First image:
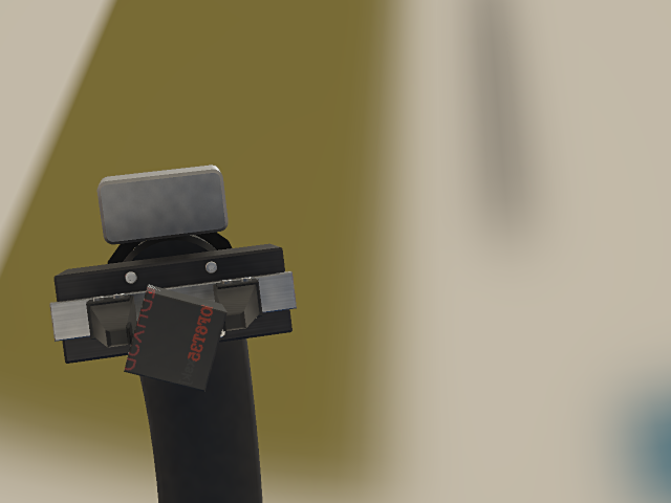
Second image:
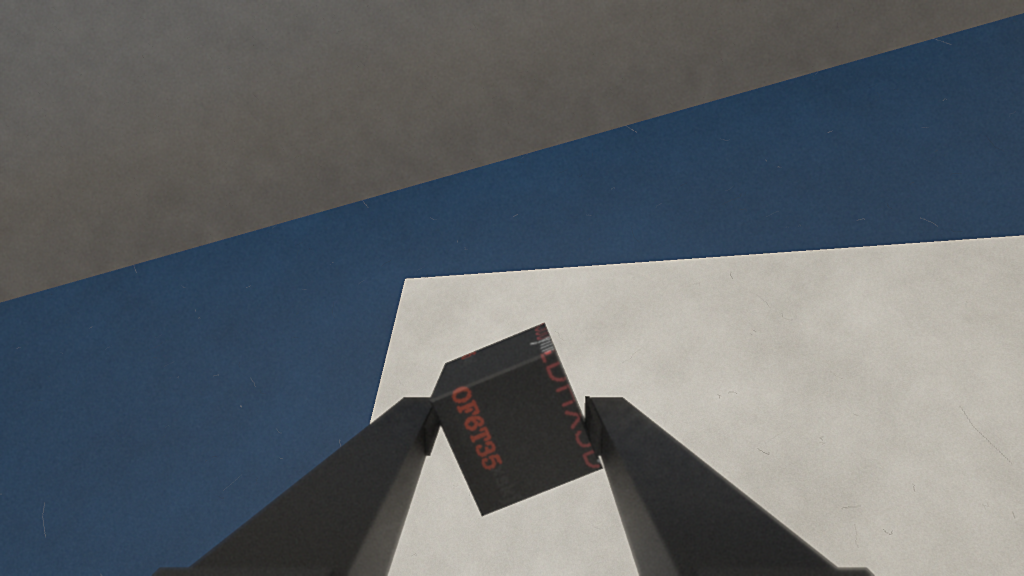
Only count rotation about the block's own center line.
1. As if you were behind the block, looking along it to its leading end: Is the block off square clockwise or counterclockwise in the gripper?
counterclockwise

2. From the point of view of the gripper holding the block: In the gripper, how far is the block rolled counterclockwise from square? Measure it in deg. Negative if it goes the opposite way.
23

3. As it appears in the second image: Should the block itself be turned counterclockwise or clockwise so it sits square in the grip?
clockwise

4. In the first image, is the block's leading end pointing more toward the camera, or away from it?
toward
